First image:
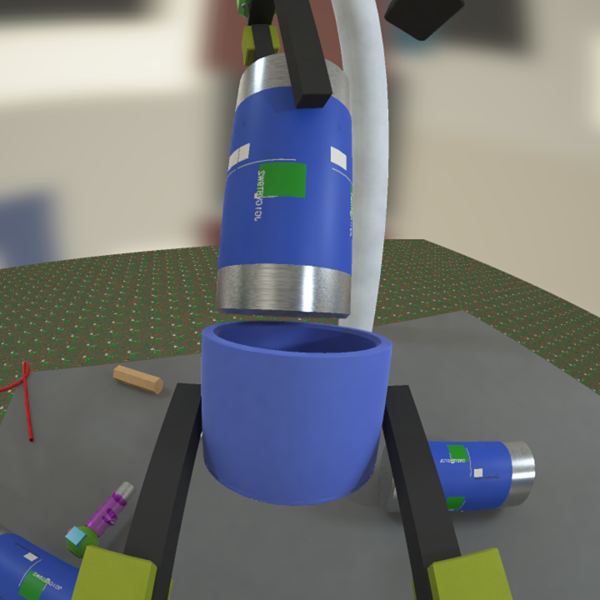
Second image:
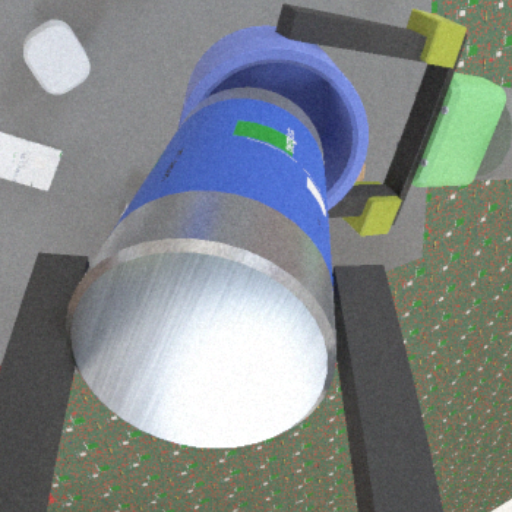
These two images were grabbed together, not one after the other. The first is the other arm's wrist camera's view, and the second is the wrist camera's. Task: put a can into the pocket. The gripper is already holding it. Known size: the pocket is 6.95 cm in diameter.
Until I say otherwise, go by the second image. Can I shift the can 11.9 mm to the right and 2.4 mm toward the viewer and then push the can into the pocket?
No. Swing the can's back end 7° to the right, pivoting on its leading end. Then make that move, and push it straight in.
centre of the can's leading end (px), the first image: x=282, y=316
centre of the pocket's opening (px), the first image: x=297, y=333
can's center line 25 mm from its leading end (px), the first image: x=285, y=263
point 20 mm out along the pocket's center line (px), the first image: x=300, y=288
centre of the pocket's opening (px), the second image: x=274, y=143
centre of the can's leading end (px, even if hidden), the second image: x=248, y=158
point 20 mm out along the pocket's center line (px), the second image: x=278, y=160
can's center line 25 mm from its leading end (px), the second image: x=242, y=182
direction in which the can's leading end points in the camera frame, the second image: [0.12, -0.29, 0.95]
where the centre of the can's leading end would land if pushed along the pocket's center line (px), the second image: x=247, y=153
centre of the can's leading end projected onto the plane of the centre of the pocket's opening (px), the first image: x=282, y=329
